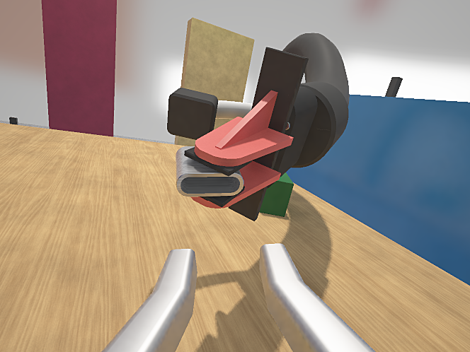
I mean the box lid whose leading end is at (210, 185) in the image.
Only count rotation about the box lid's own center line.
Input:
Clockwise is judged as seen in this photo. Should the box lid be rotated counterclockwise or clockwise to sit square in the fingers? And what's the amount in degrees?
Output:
Clockwise, 6.1°
